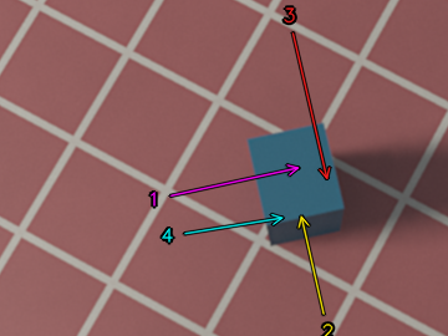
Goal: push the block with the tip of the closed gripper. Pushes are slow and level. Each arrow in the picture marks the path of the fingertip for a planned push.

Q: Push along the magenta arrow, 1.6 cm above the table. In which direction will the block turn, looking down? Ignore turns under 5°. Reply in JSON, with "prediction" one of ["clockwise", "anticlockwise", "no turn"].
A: {"prediction": "clockwise"}
